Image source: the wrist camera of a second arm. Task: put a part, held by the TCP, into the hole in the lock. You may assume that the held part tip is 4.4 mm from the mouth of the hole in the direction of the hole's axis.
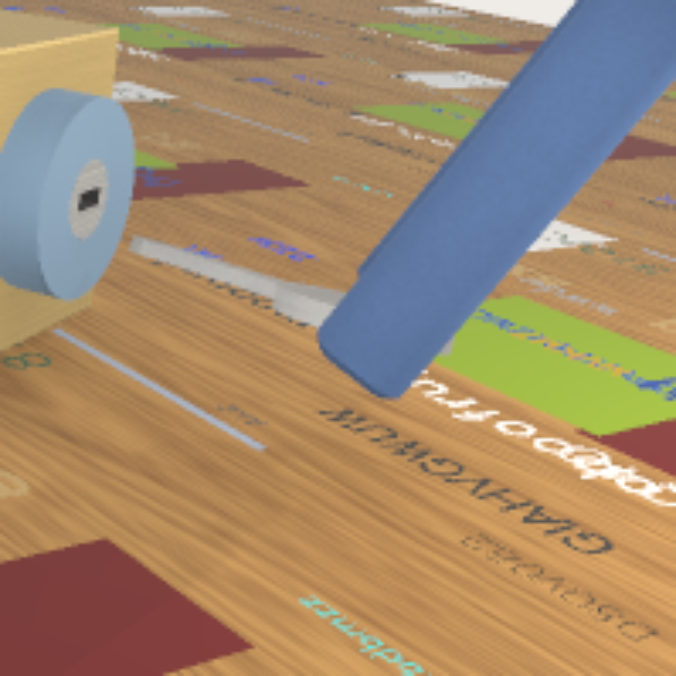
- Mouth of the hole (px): (88, 199)
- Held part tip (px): (134, 243)
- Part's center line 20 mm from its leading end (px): (237, 276)
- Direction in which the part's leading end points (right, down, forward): [-0.70, -0.20, 0.69]
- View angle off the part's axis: 51°
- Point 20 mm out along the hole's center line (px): (212, 226)
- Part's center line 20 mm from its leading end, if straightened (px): (256, 271)
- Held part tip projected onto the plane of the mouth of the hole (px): (109, 237)

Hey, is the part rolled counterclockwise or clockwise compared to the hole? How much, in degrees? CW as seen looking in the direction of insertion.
Unclear from this view: probably between 19° clockwise and 20° counterclockwise. A closer look or another angle would help.

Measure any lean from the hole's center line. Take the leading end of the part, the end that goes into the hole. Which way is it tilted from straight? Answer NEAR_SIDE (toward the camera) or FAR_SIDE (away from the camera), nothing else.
FAR_SIDE

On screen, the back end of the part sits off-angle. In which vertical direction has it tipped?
Down

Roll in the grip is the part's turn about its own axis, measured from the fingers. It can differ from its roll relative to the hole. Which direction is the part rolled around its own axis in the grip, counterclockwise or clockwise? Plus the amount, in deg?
Hard to tell from this view: probably between 26° clockwise and 14° counterclockwise. A closer look or another angle would help.

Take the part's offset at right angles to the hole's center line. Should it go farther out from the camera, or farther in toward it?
Farther in toward the camera, 10.5 mm.
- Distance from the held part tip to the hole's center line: 11.7 mm
